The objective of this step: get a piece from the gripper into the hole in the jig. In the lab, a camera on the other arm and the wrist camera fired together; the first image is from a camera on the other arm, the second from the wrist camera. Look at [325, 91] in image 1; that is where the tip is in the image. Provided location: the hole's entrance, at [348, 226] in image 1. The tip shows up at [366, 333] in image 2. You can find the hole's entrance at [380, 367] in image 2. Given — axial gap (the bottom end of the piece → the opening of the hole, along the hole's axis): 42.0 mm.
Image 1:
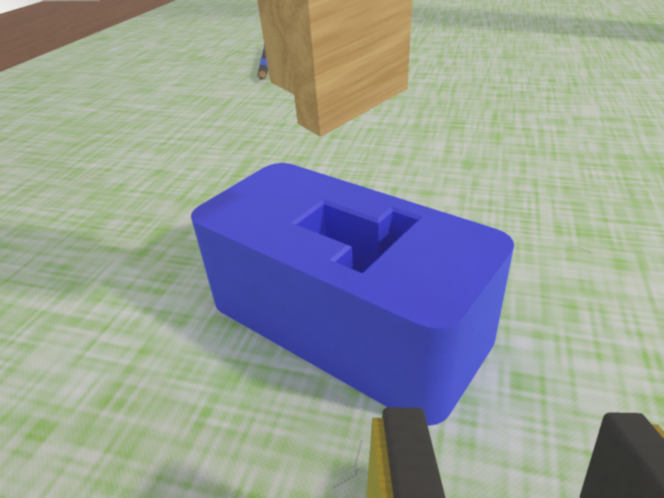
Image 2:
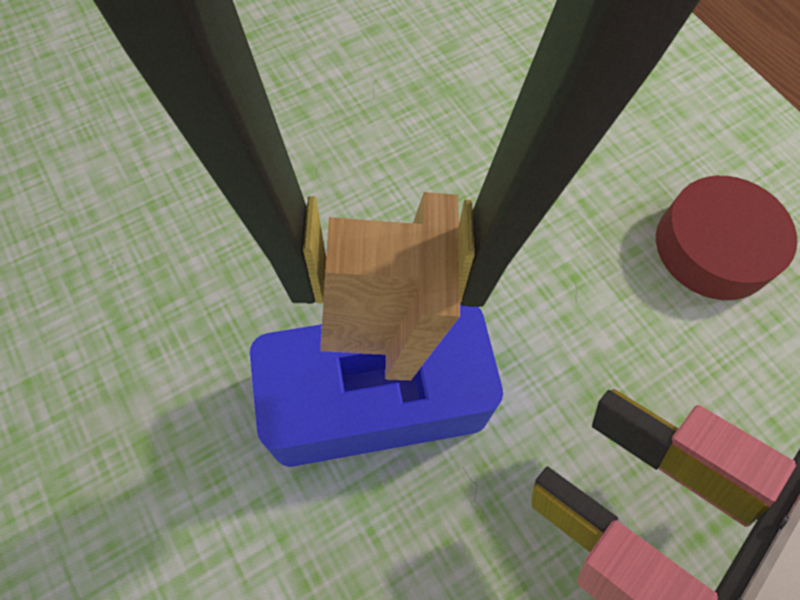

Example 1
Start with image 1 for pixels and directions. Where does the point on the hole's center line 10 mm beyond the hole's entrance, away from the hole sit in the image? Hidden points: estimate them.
[347, 198]
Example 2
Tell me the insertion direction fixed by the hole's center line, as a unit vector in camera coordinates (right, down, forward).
[0.05, 0.80, 0.60]
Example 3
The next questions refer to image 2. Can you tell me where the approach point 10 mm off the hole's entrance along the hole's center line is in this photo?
[379, 359]
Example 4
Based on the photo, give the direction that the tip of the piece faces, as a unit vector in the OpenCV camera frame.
[-0.13, 0.31, 0.94]
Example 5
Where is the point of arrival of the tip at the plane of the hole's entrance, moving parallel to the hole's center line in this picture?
[369, 372]
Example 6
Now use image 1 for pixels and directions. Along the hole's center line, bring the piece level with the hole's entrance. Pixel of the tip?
[334, 223]
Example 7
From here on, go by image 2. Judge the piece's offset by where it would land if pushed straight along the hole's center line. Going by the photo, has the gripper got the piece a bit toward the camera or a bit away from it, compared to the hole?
A bit toward the camera, 1.8 mm.
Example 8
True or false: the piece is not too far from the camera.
True
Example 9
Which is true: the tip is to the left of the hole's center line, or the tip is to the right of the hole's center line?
left
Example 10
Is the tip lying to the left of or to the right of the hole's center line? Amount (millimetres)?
4.4 mm left
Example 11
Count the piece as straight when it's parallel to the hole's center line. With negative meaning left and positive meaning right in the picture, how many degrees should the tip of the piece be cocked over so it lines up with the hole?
6°
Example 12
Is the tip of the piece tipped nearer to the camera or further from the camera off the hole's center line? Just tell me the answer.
further
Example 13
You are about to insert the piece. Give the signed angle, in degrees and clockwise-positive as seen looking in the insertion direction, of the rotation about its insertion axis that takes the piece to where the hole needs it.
-11°
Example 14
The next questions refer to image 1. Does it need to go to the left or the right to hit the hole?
right
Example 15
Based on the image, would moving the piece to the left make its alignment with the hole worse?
Yes
